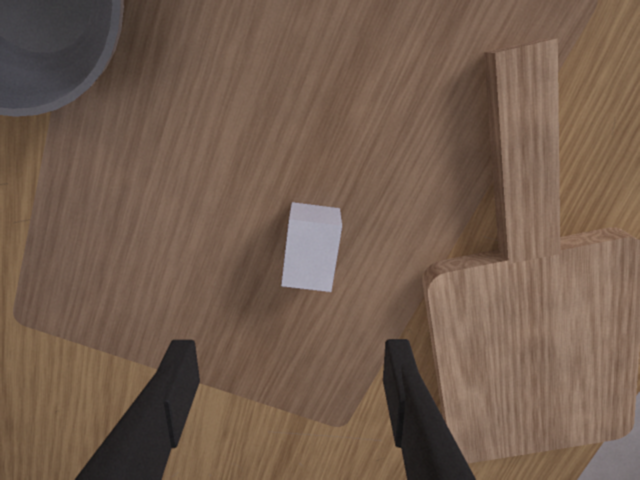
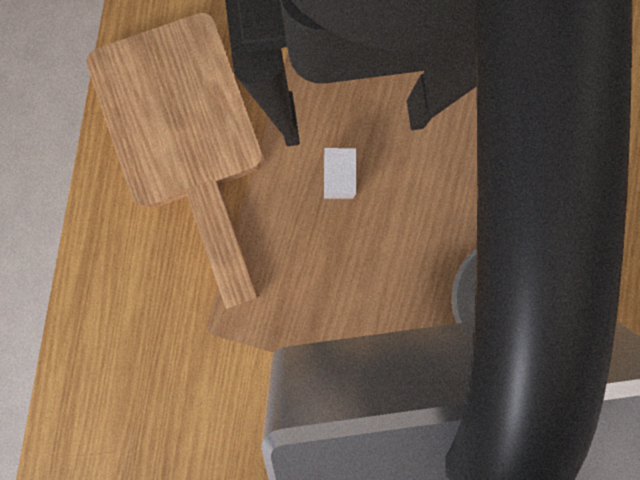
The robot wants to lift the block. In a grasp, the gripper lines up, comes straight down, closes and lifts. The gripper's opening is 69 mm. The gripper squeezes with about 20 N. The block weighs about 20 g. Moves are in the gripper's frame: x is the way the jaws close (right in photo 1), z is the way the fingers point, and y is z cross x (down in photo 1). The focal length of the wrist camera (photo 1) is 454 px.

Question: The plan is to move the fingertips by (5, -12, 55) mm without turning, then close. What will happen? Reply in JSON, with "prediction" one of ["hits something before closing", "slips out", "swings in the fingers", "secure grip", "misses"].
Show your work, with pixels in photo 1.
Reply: Open fingertips: (234, 266) and (381, 266)
Their height above the table: 30 mm
Way in: clear.
Between the pads: nothing. They close 5 mm short of it.
Answer: {"prediction": "misses"}

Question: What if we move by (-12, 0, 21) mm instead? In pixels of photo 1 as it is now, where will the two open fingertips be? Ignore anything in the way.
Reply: (182, 328) and (349, 328)

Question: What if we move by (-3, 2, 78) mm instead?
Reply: (228, 269) and (357, 269)
